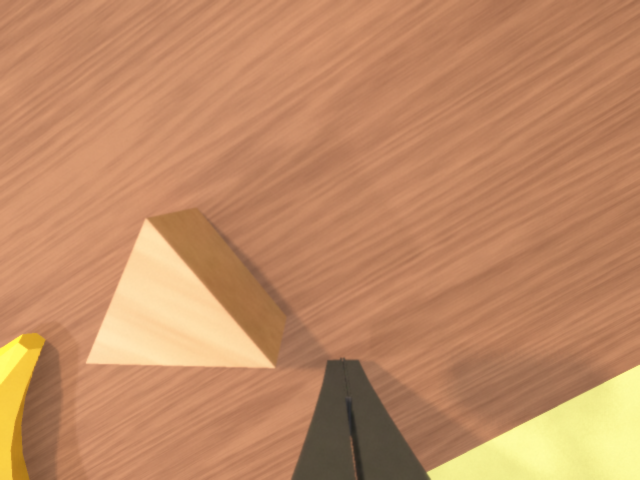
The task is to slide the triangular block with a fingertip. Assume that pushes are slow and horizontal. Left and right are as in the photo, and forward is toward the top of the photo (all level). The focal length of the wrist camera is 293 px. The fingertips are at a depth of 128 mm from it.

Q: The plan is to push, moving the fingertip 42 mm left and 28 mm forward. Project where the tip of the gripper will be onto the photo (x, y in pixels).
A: (242, 315)

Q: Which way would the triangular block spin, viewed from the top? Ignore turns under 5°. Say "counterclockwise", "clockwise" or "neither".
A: counterclockwise

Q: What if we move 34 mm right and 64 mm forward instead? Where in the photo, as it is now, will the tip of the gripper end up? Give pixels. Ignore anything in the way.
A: (430, 229)
